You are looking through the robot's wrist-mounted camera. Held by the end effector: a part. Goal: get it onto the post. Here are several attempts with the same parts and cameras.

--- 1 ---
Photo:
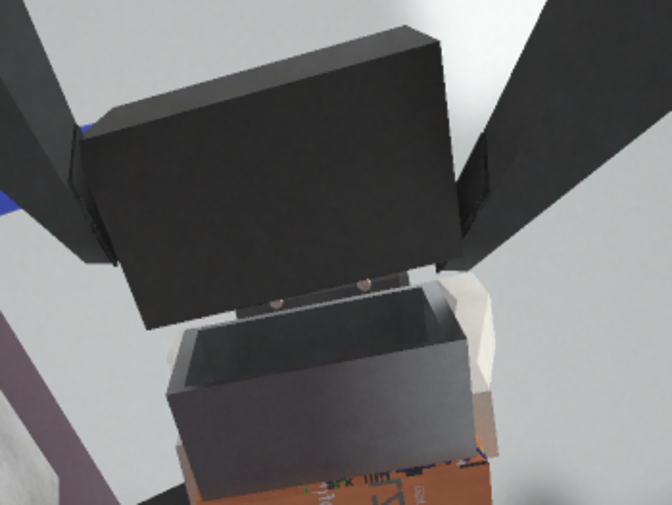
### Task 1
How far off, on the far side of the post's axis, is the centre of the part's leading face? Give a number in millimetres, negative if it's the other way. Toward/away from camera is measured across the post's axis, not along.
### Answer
9.0
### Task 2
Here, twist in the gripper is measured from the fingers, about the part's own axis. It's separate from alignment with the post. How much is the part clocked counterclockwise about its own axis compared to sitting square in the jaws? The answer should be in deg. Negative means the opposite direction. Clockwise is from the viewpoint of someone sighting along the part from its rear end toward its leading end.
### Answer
0.5
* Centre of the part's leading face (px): [297, 263]
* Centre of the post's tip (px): [309, 334]
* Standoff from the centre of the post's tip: 10.5 mm

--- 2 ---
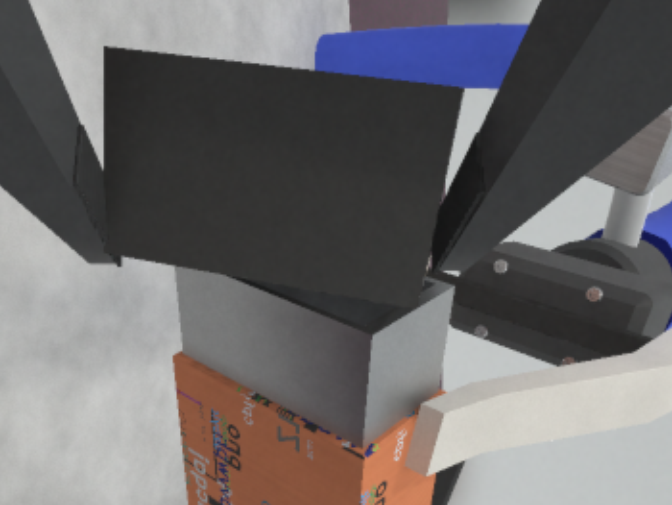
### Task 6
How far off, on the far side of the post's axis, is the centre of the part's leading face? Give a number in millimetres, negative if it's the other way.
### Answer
-6.8
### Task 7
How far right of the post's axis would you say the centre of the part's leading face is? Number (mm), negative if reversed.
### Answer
-6.0
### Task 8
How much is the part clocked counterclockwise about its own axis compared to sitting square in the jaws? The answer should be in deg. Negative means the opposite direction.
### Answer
-14.4
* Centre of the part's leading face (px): [275, 261]
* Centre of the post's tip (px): [306, 269]
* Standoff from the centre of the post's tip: 4.5 mm

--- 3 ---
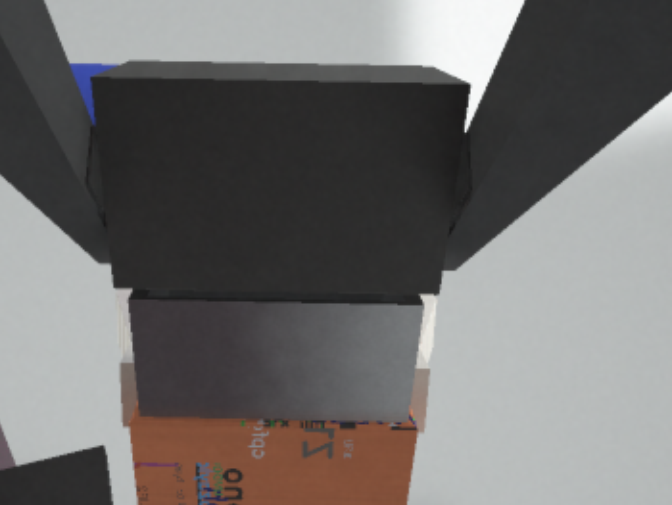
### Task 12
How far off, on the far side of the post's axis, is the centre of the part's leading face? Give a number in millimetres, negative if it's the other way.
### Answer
0.0
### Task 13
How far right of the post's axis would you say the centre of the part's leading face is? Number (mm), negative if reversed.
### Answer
0.0
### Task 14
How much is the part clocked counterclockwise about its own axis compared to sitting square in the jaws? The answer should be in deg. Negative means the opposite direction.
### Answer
0.0
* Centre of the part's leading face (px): [276, 262]
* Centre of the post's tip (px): [276, 275]
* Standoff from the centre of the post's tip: 2.5 mm

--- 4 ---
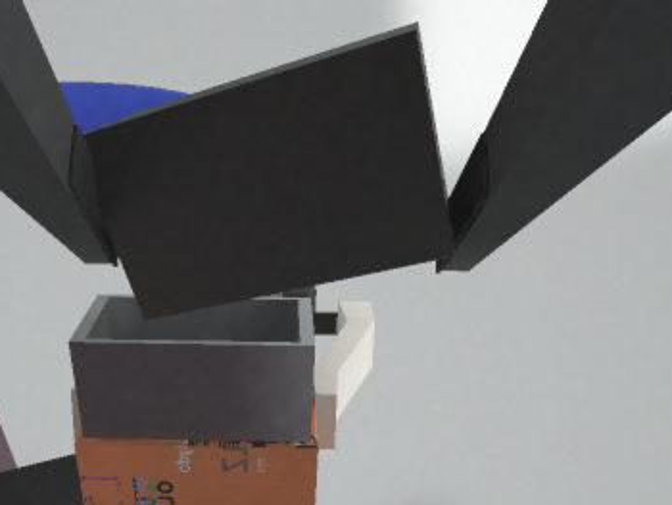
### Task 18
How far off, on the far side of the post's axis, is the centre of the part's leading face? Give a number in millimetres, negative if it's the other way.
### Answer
-18.0
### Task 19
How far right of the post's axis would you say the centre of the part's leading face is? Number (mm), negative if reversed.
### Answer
21.1
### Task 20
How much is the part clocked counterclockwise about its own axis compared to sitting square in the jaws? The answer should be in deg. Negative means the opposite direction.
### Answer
-10.9
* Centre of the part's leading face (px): [302, 262]
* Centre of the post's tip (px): [198, 318]
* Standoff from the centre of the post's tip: 19.3 mm

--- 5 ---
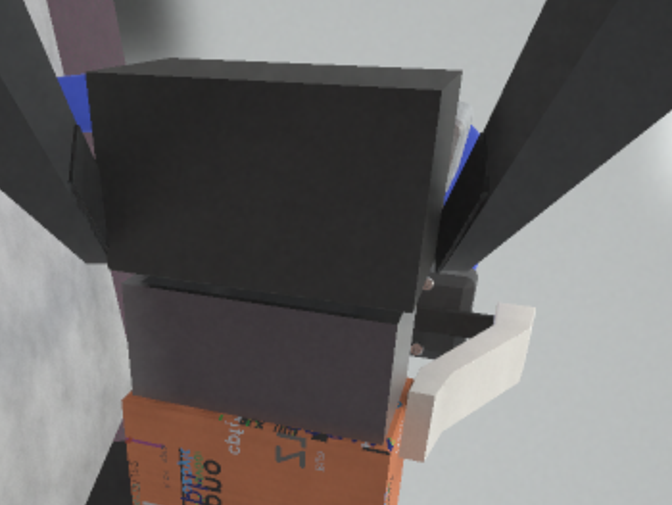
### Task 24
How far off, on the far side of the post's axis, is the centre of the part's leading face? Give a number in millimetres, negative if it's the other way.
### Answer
-0.3
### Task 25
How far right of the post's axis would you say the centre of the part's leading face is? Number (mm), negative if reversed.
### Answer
0.5
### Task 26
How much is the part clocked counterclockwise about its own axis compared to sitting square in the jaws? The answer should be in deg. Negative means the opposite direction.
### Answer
-18.2
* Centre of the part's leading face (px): [278, 262]
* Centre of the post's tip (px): [275, 277]
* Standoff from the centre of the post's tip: 3.0 mm

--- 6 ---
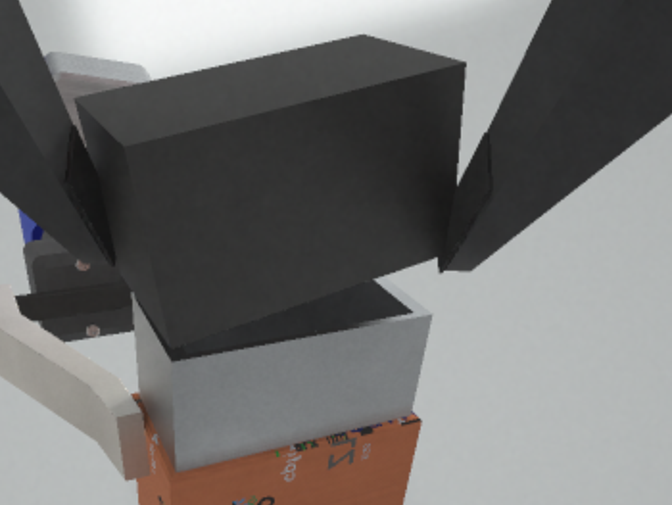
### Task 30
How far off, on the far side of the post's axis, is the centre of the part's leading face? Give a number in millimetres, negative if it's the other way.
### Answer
2.9
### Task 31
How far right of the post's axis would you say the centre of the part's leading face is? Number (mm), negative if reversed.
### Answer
-0.4
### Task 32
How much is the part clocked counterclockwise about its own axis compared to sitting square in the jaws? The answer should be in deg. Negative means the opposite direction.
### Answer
26.8
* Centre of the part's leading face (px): [282, 264]
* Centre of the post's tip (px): [281, 303]
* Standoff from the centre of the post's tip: 6.5 mm

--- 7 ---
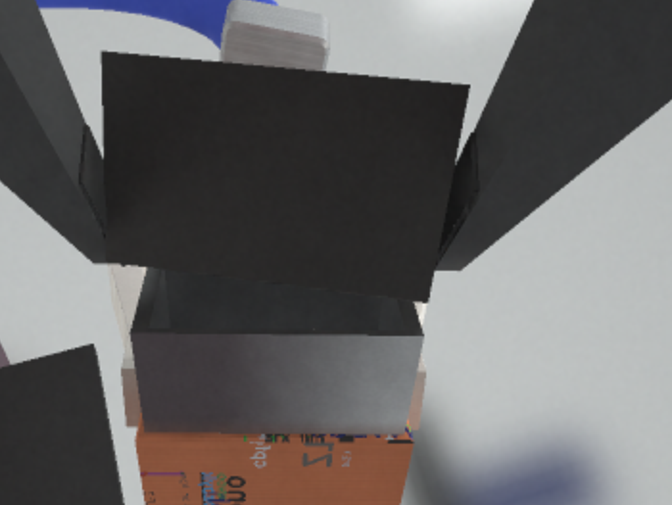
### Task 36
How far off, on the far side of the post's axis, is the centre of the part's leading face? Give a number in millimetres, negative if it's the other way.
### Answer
3.1
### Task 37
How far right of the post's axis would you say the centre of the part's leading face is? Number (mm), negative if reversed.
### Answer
-0.2
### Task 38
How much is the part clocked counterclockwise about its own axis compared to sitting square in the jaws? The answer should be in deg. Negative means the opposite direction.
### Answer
-8.5
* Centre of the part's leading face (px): [276, 261]
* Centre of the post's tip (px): [276, 294]
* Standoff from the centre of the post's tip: 5.1 mm

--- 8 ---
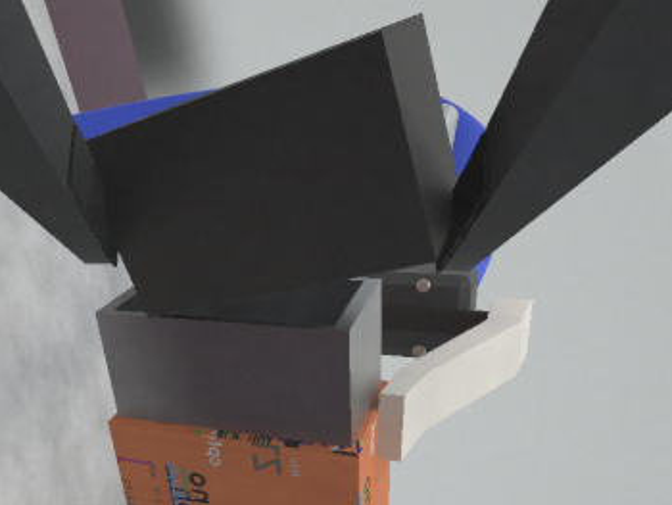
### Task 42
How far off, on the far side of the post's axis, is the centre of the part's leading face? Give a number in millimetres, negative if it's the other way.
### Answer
-5.3
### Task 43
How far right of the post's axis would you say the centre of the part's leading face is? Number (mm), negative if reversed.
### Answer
12.7
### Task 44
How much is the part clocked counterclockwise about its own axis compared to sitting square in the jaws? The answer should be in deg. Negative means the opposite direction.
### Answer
-21.2
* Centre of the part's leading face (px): [303, 261]
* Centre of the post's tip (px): [240, 295]
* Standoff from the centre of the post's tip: 7.5 mm
